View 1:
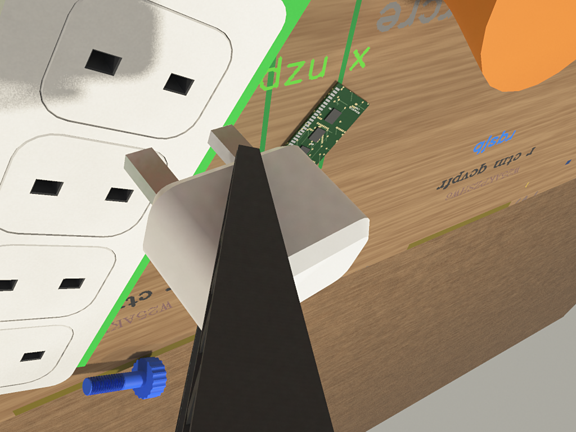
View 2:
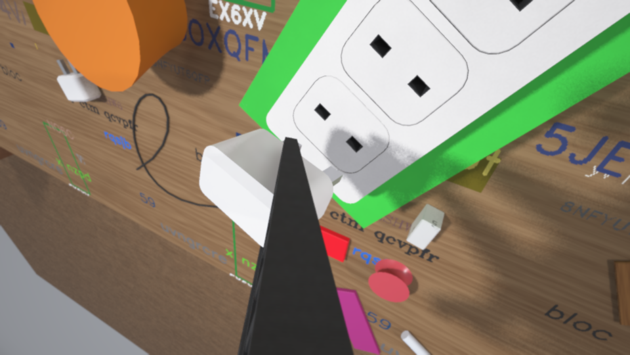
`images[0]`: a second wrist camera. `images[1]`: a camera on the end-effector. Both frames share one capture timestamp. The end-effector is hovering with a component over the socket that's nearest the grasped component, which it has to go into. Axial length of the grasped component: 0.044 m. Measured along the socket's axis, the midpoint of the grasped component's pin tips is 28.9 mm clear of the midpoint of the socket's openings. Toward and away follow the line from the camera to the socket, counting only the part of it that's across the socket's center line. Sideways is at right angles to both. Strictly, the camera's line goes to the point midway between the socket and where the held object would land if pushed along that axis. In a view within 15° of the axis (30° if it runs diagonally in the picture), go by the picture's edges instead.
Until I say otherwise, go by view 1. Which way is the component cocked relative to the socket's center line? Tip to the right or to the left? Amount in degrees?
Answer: Left, 7°

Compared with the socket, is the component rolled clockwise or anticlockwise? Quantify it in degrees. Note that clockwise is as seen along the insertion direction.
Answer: Anticlockwise, 21°

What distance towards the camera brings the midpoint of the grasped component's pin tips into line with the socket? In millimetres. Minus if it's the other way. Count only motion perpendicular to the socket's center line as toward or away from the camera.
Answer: -1.4

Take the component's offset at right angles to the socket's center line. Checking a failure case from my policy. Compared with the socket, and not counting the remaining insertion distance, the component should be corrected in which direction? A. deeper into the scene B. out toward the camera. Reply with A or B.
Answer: A

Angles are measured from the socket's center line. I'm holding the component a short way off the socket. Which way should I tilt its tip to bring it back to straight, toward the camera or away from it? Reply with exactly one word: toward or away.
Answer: away

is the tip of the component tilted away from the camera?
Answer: no
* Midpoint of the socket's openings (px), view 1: (143, 74)
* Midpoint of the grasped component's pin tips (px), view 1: (179, 143)
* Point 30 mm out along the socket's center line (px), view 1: (189, 146)
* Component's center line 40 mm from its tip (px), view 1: (289, 272)
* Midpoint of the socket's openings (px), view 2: (338, 128)
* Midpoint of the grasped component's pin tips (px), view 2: (315, 158)
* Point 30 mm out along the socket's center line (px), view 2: (310, 157)
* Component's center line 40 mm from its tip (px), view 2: (244, 196)
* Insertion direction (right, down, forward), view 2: [0.45, -0.52, 0.73]
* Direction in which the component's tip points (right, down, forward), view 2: [0.58, -0.36, 0.73]
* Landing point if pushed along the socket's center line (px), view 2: (341, 130)
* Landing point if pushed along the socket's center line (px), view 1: (136, 73)
